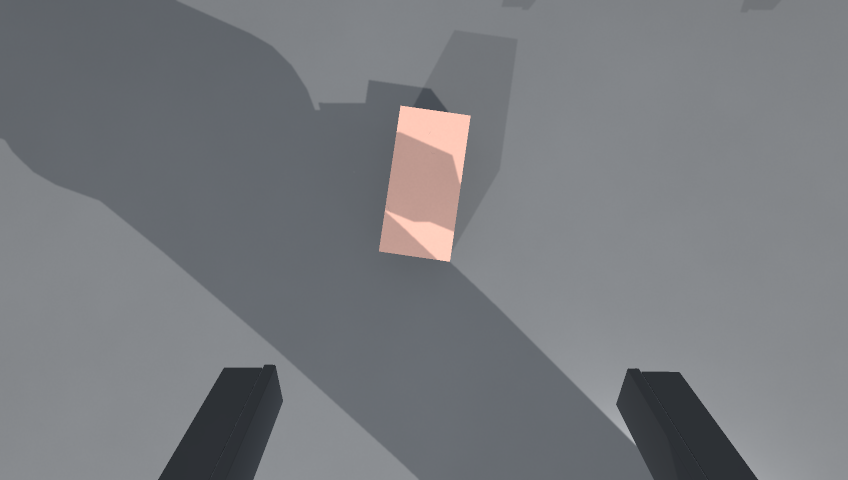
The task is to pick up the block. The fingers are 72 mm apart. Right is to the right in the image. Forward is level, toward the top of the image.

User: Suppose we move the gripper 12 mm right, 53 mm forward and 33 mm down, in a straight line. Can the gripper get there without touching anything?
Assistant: Yes
